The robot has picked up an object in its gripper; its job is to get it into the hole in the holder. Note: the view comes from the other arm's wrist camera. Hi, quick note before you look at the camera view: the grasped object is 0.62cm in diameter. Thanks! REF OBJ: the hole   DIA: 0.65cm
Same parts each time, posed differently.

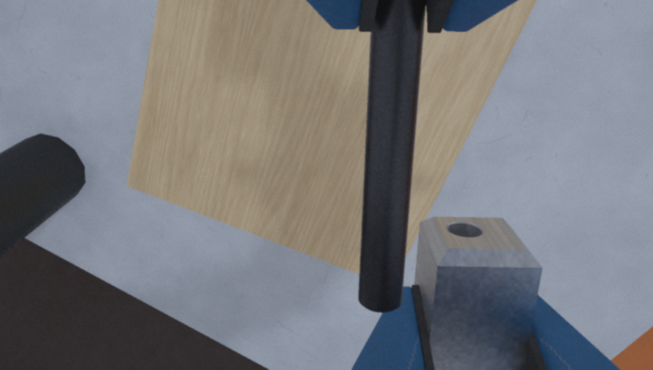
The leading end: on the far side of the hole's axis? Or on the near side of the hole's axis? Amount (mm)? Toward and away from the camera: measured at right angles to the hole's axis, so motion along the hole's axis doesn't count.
Near side, 30.7 mm
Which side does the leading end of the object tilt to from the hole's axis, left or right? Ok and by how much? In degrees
0°
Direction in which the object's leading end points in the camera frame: [-0.02, 0.94, 0.34]

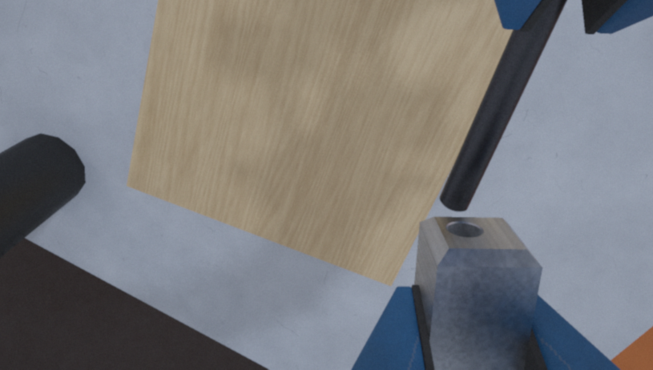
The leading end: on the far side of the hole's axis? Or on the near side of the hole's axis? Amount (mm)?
Far side, 9.6 mm
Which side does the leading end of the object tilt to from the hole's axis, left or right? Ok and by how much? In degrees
Left, 16°
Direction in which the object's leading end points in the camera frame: [-0.25, 0.83, 0.50]

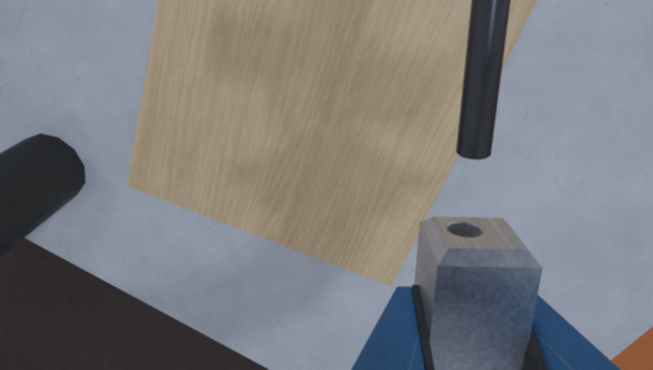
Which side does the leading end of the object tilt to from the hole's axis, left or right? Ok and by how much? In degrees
0°
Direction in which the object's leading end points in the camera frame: [-0.01, 0.94, 0.34]

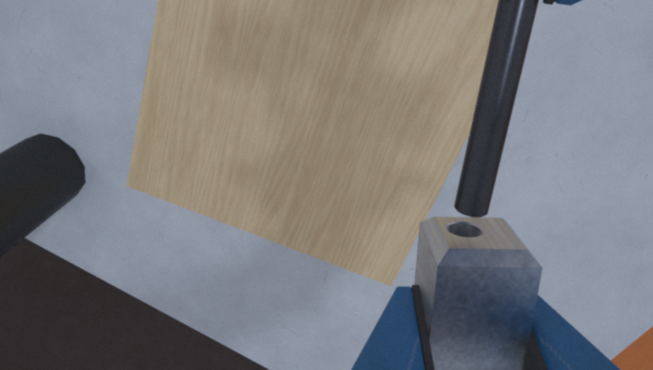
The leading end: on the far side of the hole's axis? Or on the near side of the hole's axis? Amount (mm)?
Near side, 2.1 mm
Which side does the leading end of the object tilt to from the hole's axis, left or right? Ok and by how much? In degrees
Left, 5°
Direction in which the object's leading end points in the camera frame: [-0.12, 0.94, 0.32]

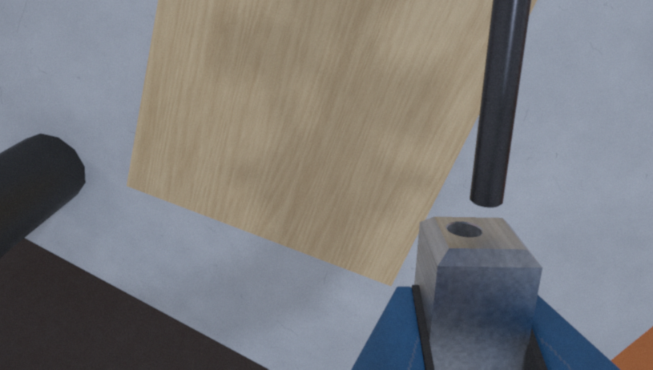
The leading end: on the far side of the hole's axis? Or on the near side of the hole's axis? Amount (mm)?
Far side, 2.7 mm
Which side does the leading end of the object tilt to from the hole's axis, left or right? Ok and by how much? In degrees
0°
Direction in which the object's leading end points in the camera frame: [-0.02, 0.95, 0.32]

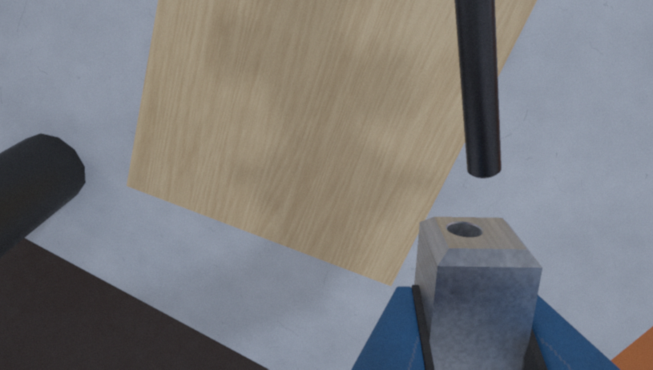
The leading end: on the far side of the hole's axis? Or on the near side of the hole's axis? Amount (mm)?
Far side, 2.6 mm
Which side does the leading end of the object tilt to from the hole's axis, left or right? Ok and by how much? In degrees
Right, 9°
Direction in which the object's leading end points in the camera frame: [0.19, 0.86, 0.47]

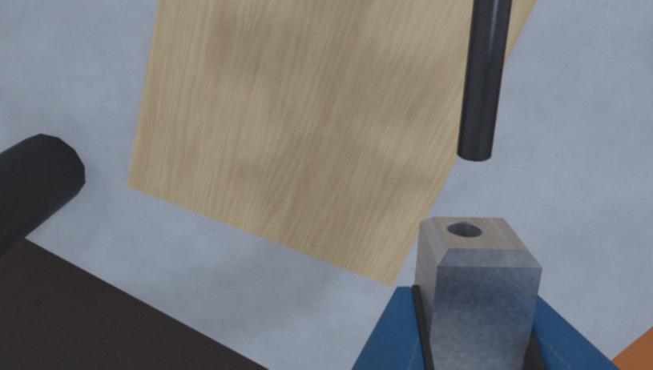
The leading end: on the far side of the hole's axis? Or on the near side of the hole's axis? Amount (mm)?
0.0 mm
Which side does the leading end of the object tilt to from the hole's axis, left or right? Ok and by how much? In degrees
0°
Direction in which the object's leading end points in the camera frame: [-0.02, 0.94, 0.34]

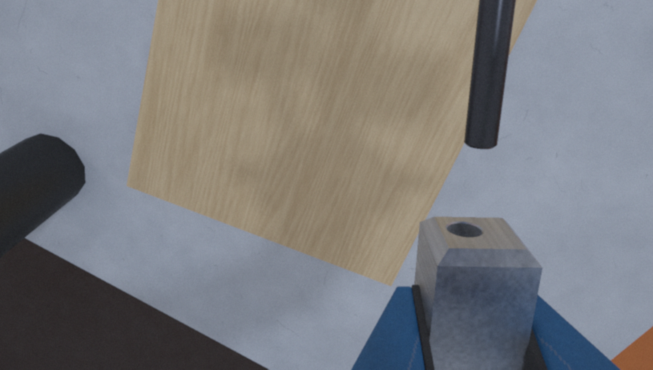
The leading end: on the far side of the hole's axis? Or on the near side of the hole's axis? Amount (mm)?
Far side, 6.8 mm
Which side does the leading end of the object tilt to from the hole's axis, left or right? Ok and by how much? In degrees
0°
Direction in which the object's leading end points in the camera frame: [-0.01, 0.94, 0.34]
